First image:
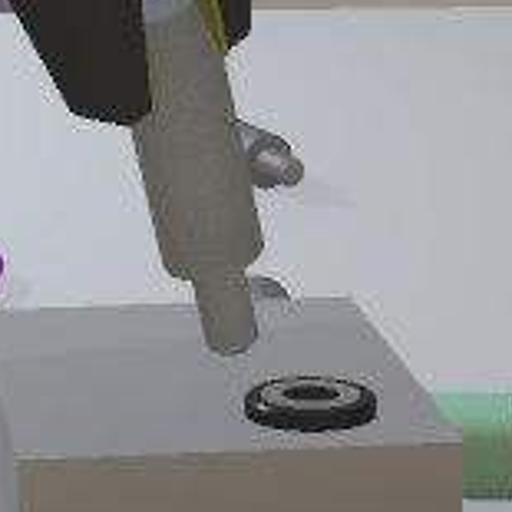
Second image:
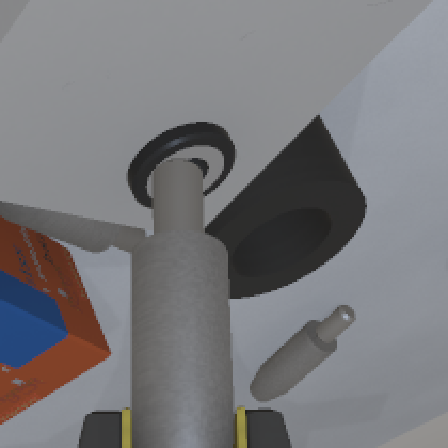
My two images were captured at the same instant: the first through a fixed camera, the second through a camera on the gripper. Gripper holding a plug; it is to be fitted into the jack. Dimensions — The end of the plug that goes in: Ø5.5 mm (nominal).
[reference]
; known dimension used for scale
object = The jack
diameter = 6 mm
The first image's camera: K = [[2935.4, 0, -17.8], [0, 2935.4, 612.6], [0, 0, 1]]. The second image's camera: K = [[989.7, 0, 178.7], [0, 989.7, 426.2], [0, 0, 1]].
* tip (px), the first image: (234, 344)
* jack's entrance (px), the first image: (310, 394)
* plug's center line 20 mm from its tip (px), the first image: (195, 175)
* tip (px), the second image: (177, 169)
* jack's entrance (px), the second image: (185, 175)
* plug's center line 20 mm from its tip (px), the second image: (180, 332)
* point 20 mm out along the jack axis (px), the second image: (251, 312)
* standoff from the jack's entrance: 4.3 mm
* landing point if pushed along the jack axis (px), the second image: (163, 139)
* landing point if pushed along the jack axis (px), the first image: (233, 385)
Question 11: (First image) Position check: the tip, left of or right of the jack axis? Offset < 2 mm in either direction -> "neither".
left
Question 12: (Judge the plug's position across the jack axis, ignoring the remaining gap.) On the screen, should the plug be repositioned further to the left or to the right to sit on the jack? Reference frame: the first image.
It should be repositioned further to the right.
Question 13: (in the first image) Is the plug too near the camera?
No
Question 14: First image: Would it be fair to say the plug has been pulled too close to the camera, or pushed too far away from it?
pushed
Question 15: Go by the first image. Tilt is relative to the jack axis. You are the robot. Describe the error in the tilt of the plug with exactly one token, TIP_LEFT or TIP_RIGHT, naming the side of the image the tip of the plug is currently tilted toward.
TIP_RIGHT
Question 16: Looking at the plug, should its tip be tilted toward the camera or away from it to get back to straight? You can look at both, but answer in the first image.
toward
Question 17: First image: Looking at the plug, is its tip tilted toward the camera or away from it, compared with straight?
away
